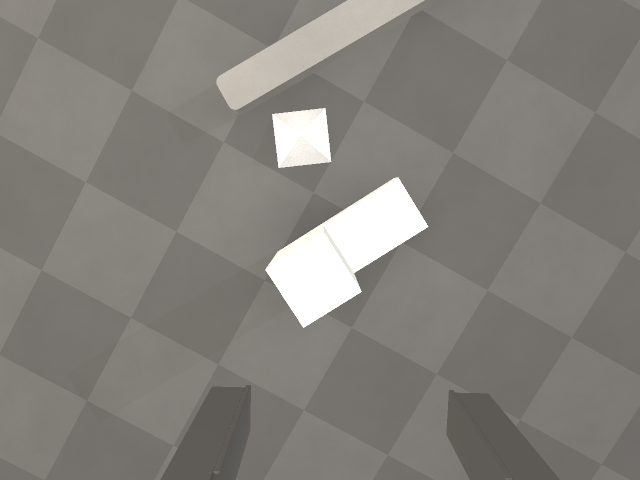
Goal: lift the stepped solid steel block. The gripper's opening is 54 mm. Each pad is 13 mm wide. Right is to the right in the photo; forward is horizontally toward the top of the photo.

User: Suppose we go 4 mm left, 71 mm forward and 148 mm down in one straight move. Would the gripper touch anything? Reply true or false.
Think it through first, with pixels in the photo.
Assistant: Path of the gripper's tip: [349, 409] to [326, 171]
Height above the table: 145 mm to -3 mm
After 146 mm, a finger hits the stepped solid steel block at [378, 189].
Answer: true
